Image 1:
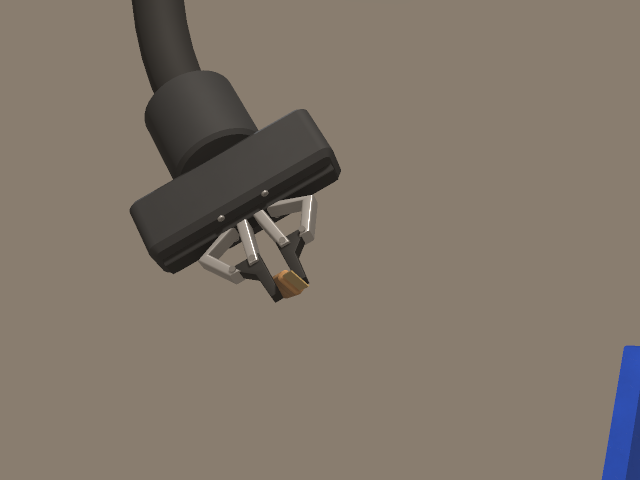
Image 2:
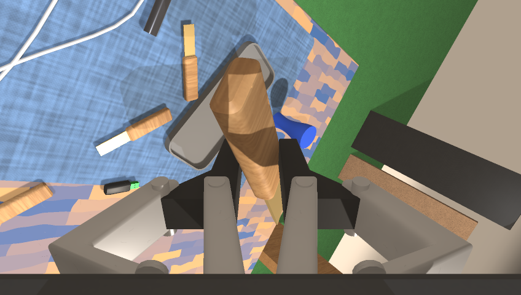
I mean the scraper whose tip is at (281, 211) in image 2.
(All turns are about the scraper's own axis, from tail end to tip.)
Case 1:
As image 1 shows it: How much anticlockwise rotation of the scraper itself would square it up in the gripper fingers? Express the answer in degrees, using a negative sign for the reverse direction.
-19.2
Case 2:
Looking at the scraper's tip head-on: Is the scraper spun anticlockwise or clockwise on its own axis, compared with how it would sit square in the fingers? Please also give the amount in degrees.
19.2 deg anticlockwise
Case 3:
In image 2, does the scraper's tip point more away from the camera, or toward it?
away
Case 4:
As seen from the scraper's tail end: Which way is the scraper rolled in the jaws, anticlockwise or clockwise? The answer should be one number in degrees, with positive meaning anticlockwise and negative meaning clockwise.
-19.2
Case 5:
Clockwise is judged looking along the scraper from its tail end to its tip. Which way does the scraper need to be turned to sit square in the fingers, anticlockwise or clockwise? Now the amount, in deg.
19.2 deg anticlockwise
